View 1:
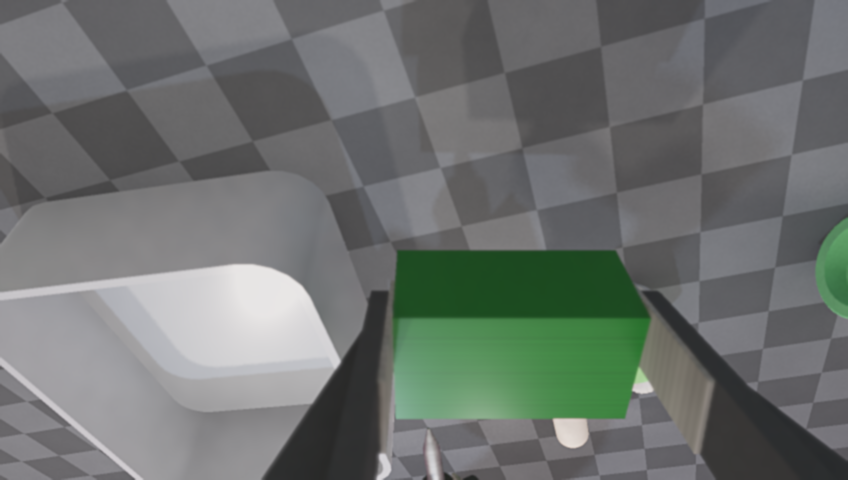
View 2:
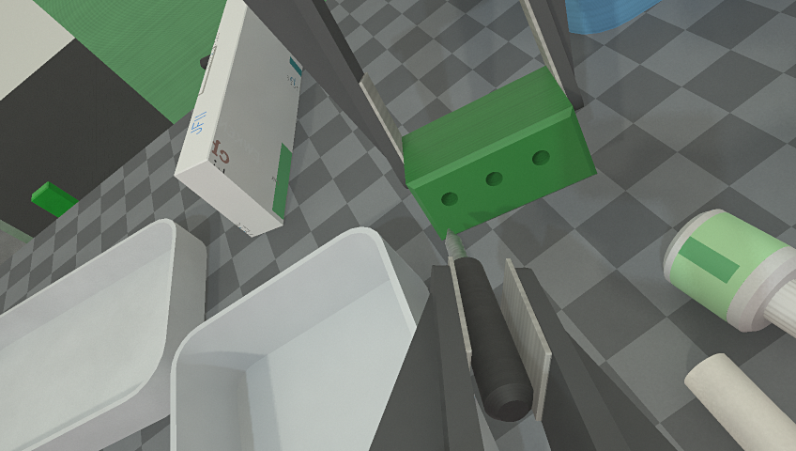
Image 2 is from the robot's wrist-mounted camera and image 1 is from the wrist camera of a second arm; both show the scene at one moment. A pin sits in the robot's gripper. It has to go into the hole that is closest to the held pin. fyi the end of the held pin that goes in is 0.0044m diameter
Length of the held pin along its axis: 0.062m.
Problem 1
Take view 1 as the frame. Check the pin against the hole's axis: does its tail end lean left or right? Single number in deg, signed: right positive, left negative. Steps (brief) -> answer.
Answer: Tip at [428, 428]
10 mm back along its center line: [432, 457]
If it were straight, that would be at [428, 455]
The difference has a component of 4.6 px right
At about 3.95 px/mm, that's 4.6 / 3.95 = 1.2 mm
Its tail end leans asin(1.2 / 10) = 7° that way, so its tip points left
Answer: +7
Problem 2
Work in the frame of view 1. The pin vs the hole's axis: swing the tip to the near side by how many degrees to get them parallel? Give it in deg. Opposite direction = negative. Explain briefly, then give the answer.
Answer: Tip at [428, 428]
10 mm back along its center line: [432, 457]
If it were straight, that would be at [428, 455]
The difference has a component of 2.4 px to the near side
At about 3.33 px/mm, that's 2.4 / 3.33 = 0.7 mm
Its tail end leans asin(0.7 / 10) = 4° that way, so its tip points to the far side
Answer: +4
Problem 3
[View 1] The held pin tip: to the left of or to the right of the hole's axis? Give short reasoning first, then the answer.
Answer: Tip at [428, 428], hole at [436, 390]
Gap along the axis ≈ 13.0 mm
Pushed straight in, it lands at [428, 390]
Its miss has a component of 8.3 px left
Scale that way ≈ 4.3 px/mm
Offset = 8.3 / 4.3 = 1.9 mm
Answer: left
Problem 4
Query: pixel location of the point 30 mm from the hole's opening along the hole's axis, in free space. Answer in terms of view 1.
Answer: [435, 473]
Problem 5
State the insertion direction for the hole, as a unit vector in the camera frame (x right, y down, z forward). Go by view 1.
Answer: [0.00, -0.85, -0.52]
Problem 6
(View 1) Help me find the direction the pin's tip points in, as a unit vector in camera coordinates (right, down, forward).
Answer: [-0.12, -0.88, -0.45]
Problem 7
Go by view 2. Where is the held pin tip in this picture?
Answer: [448, 229]
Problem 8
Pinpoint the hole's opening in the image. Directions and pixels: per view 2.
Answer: [449, 199]
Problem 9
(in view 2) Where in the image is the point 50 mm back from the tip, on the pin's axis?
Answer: [495, 362]
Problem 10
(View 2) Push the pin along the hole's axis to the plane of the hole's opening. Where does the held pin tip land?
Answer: [443, 201]
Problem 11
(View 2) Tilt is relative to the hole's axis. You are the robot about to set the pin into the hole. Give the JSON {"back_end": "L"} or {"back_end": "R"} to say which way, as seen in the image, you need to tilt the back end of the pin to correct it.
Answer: {"back_end": "L"}
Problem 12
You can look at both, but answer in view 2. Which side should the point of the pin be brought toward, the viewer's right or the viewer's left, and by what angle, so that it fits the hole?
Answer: The viewer's right, 5°
